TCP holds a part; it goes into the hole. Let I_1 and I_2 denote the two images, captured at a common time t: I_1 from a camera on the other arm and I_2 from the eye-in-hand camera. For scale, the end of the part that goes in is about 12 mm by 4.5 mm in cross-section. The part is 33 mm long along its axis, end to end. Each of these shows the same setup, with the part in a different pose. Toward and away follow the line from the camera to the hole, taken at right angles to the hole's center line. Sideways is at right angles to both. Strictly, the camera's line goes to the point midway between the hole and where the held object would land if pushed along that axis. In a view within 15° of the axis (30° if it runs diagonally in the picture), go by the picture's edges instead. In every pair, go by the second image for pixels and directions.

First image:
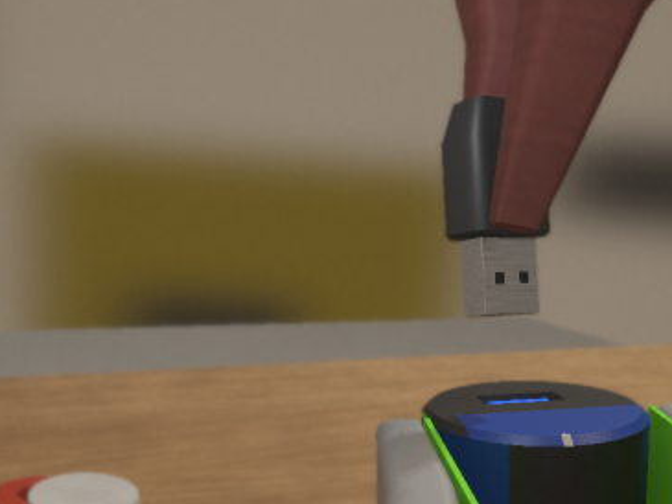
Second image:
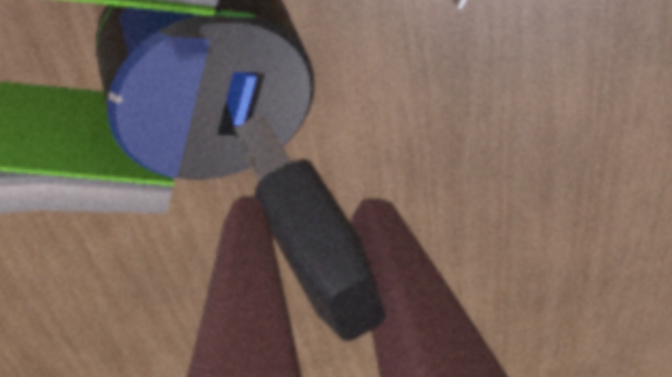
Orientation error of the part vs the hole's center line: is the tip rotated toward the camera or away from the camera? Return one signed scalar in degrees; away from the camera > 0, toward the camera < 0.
-5

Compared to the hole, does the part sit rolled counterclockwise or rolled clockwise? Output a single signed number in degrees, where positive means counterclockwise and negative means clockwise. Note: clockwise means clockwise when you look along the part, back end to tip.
31

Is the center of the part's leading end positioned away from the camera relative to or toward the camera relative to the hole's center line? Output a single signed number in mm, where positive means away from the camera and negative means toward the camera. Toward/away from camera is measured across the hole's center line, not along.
-3

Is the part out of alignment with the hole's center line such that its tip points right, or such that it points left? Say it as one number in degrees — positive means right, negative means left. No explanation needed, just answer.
-9

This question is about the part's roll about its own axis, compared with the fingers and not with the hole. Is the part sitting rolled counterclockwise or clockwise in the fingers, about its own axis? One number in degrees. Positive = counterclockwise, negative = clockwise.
31
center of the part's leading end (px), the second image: [257, 145]

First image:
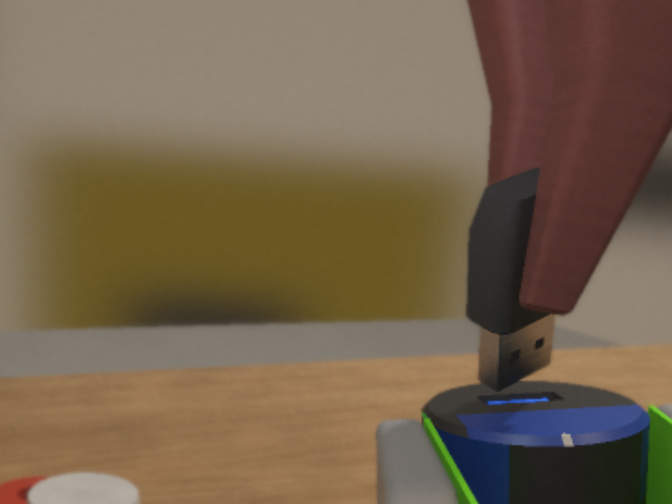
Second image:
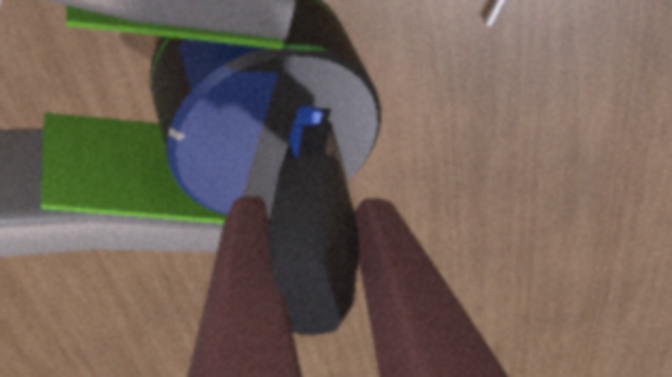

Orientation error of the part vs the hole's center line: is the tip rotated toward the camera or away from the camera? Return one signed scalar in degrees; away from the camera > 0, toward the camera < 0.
15

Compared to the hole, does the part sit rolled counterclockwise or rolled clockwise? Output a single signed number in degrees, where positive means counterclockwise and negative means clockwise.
29

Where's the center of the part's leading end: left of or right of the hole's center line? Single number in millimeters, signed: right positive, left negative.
2

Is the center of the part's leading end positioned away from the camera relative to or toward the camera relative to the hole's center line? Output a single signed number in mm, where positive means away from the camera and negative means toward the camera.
1

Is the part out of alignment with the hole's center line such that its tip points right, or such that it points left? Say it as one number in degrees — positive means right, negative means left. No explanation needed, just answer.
16

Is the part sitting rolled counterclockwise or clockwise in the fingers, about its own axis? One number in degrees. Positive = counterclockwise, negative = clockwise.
29
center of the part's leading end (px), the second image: [326, 156]
